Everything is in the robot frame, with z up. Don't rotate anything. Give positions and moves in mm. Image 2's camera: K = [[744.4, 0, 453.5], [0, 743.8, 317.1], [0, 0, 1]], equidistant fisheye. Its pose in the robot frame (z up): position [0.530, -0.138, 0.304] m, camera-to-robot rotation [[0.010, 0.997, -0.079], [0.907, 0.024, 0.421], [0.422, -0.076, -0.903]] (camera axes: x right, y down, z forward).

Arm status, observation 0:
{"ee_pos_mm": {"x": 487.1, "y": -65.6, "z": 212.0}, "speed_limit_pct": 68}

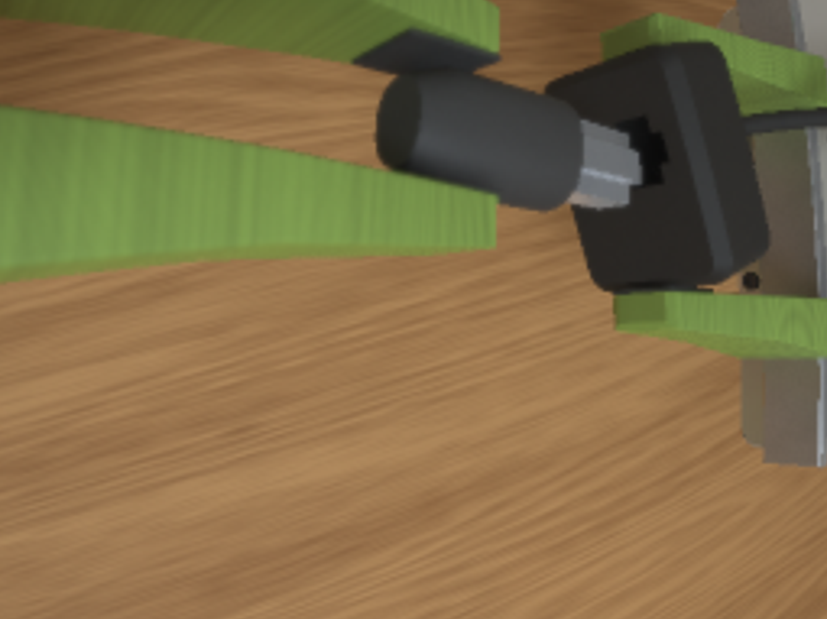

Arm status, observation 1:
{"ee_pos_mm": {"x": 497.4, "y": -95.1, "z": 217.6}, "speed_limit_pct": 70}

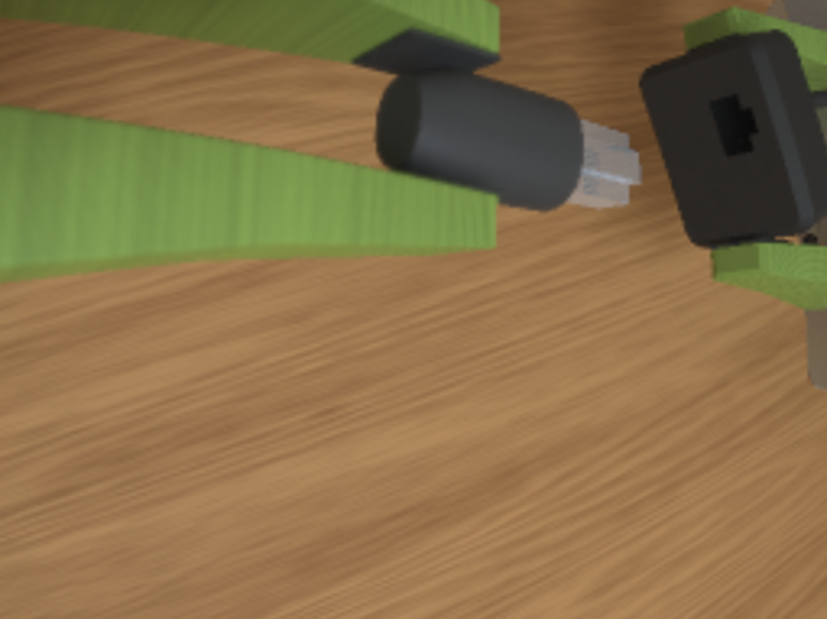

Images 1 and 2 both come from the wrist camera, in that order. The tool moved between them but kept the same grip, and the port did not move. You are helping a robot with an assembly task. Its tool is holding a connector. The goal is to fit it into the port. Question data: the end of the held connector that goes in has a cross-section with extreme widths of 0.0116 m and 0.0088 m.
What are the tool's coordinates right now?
{"x": 497.4, "y": -95.1, "z": 217.6}

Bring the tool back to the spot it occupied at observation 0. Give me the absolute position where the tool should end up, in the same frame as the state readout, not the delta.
{"x": 487.1, "y": -65.6, "z": 212.0}
